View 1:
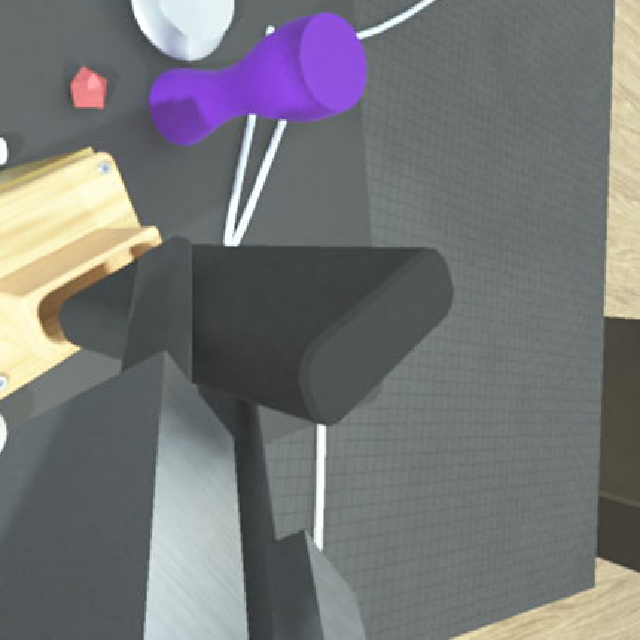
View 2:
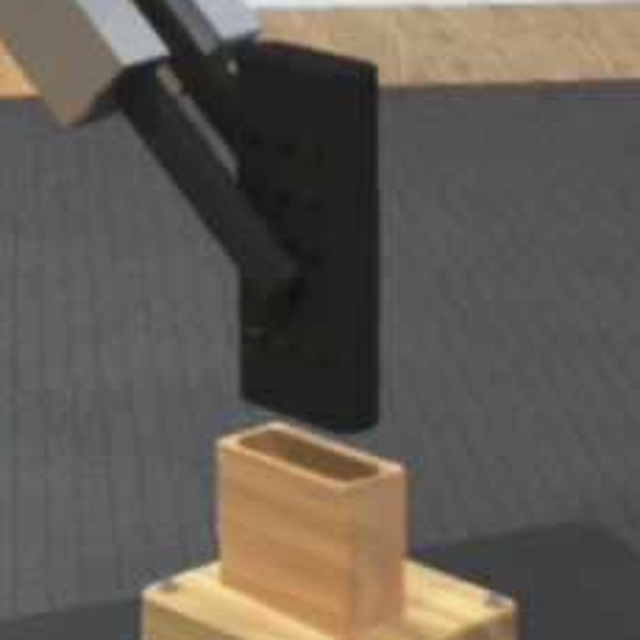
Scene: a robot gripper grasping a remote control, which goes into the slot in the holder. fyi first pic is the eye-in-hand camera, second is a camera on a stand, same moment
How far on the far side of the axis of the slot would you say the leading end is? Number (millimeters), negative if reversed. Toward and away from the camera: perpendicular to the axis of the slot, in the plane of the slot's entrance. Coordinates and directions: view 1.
0.0

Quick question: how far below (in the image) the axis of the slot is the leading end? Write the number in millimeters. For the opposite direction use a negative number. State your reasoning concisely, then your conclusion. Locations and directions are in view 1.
Leading end at (124, 292), slot at (106, 289)
Gap along the axis ≈ 10.4 mm
Pushed straight in, it lands at (105, 289)
Its miss has a component of 0.2 px down in the image
Scale that way ≈ 3.6 px/mm
Offset = 0.2 / 3.6 = 0.1 mm
Answer: 0.1

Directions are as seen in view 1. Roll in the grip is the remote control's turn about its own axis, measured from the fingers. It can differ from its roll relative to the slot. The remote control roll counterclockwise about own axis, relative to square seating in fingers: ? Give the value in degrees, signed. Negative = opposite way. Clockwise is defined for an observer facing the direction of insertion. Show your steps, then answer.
Across its leading end, its midline runs from (116, 272) to (132, 311)
Square in the fingers, that would run from (111, 276) to (136, 308)
So it's rolled about 15° clockwise
Answer: -15

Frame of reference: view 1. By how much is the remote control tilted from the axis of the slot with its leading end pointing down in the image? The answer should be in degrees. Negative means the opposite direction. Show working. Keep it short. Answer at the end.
Leading end at (124, 292)
50 mm back along its center line: (246, 309)
If it were straight, that would be at (246, 309)
The difference has a component of 0.0 px up in the image
At about 4.99 px/mm, that's 0.0 / 4.99 = 0.0 mm
Its back end leans asin(0.0 / 50) = 0° that way
Answer: 0
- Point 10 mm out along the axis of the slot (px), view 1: (123, 292)
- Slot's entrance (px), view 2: (309, 454)
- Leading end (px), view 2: (309, 411)
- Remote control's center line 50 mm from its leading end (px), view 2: (307, 202)
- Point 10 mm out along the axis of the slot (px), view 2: (309, 413)
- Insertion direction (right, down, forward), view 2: [-0.03, 0.97, 0.23]
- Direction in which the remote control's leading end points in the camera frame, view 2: [-0.03, 0.97, 0.23]
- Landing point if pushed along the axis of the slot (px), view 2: (309, 454)
